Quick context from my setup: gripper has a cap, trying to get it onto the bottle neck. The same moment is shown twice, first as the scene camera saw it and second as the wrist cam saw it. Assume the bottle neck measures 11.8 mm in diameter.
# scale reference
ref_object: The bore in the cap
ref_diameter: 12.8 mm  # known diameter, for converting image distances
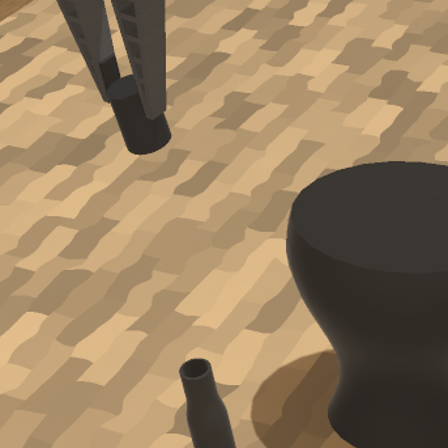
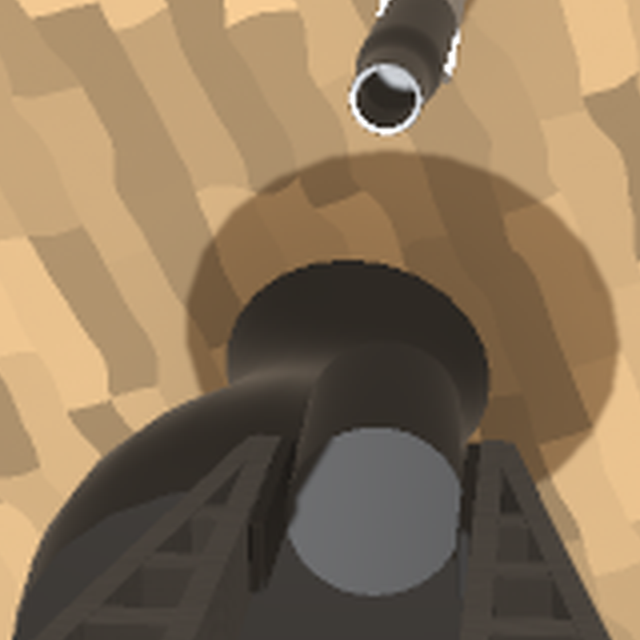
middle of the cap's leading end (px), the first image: (149, 141)
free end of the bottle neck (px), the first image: (195, 368)
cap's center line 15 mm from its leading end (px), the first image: (136, 105)
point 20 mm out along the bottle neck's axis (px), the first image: (184, 325)
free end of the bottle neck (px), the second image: (385, 99)
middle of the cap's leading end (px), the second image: (384, 413)
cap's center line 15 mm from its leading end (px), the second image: (378, 475)
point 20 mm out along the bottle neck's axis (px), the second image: (371, 131)
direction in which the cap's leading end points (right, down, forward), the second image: [-0.04, -0.15, 0.99]
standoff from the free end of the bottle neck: 89 mm
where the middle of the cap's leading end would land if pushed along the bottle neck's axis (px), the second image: (443, 169)
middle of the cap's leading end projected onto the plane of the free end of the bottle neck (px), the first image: (199, 341)

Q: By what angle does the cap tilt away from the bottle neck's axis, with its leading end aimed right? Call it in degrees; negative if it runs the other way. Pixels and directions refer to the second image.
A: -3

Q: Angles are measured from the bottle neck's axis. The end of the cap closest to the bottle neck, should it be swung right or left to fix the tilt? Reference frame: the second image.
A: It should be swung right.

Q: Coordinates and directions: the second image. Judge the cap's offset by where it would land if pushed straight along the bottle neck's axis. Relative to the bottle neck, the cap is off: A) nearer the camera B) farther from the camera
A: B

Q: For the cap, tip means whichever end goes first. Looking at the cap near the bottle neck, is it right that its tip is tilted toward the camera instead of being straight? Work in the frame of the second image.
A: No

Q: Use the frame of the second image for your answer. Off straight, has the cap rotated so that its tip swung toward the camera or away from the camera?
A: Away from the camera

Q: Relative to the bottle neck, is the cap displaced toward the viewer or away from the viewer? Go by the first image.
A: Away from the viewer

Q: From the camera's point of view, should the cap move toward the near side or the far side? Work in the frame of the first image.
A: Toward the near side.
